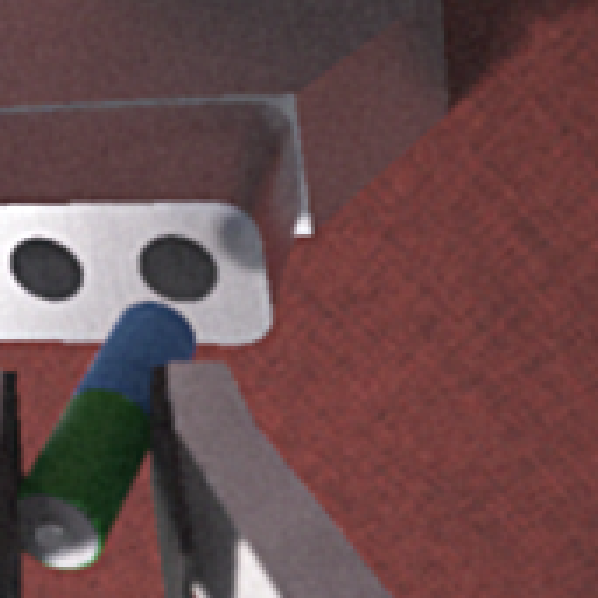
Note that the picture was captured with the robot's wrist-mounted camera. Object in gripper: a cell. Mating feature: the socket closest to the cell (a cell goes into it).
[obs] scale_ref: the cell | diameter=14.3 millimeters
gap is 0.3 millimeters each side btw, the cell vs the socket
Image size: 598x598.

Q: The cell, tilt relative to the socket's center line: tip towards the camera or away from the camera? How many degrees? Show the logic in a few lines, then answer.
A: If it were straight, the cell would be seen about 42° from end-on
It's seen about 37° from end-on
Its back end leans 42 - 37 = 5° towards the camera, so its tip points away from the camera
So: 5° away
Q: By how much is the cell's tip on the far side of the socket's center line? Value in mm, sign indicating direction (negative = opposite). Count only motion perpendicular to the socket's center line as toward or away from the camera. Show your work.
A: Tip at (156, 336), socket at (178, 269)
Gap along the axis ≈ 15.1 mm
Pushed straight in, it lands at (177, 283)
Its miss has a component of 13.3 px away from the camera
Scale that way ≈ 4.39 px/mm
Offset = 13.3 / 4.39 = 3.0 mm
So: 3.0
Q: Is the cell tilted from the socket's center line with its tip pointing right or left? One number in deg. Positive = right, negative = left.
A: 4
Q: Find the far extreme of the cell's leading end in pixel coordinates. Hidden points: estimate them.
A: (144, 366)
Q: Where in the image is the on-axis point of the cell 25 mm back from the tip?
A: (110, 423)
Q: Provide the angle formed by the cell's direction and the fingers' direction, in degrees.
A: 21
